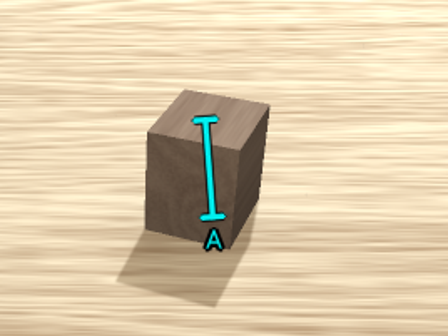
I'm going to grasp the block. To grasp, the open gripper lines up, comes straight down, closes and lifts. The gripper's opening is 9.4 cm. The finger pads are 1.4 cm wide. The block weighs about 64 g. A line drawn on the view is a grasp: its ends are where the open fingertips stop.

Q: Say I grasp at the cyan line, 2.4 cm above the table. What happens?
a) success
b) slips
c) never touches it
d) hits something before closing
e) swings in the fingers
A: a
